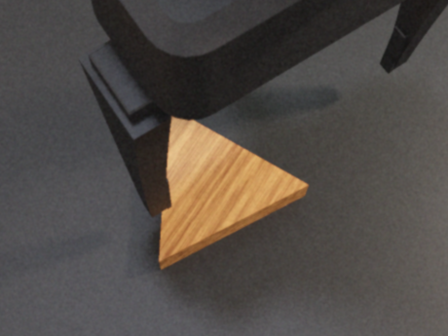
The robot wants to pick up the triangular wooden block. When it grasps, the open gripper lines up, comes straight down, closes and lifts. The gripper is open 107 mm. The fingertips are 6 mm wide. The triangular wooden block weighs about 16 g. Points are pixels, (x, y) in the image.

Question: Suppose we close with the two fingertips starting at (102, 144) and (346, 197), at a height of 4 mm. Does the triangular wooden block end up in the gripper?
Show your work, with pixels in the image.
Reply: Way in: clear.
The fingers overlap it by 9 mm from their tips.
Width at the pads: 61 mm
Once gripped, the pads press on it about 5° from head-on.
Weight: about 16 g
Center of mass: (211, 187), 14 mm horizontally from the middle of where it's gripped
The pads can hold that.
Answer: Yes
